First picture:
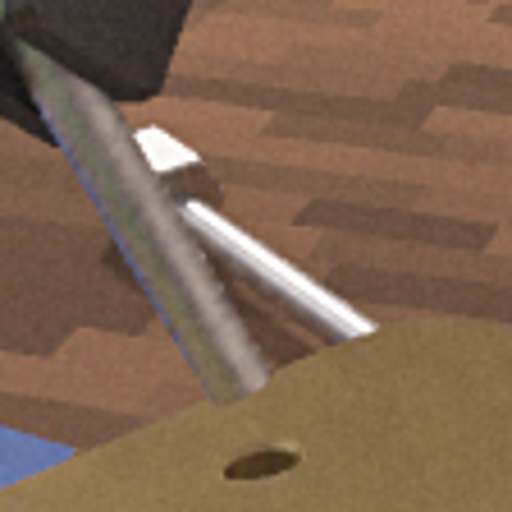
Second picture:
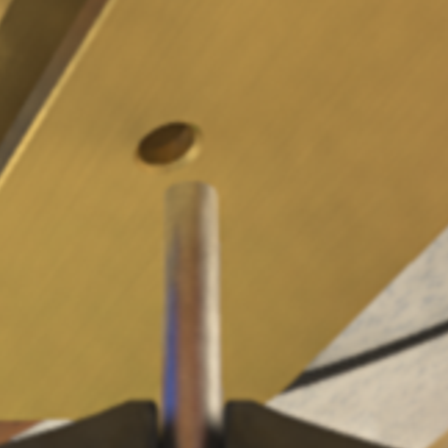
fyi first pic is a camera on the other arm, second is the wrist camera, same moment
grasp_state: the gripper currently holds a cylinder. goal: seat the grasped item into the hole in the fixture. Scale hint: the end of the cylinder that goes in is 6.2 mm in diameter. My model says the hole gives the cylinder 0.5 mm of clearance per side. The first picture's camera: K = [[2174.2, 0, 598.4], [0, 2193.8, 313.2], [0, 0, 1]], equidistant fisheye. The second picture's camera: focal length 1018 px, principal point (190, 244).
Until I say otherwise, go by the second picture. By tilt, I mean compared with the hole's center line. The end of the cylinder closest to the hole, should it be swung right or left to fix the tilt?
It should be swung left.
